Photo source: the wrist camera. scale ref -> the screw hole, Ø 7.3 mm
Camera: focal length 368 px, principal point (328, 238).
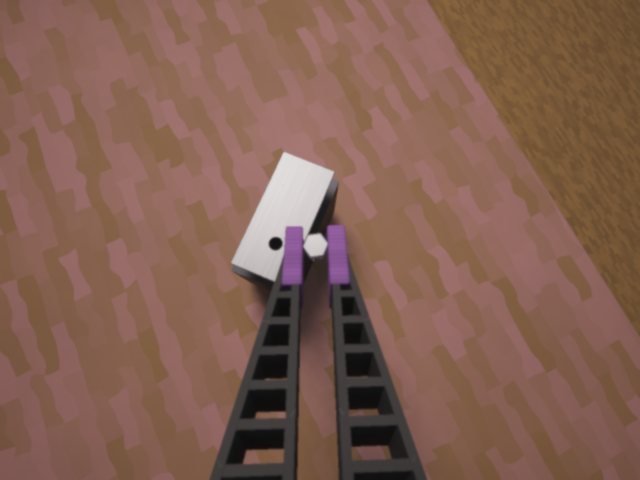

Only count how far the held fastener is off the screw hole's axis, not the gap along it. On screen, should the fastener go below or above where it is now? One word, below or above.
above
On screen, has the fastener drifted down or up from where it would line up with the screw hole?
Down
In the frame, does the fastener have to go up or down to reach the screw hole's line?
It has to go up in the frame.
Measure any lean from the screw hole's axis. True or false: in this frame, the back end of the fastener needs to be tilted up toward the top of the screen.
True
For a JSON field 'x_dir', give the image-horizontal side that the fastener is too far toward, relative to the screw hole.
right
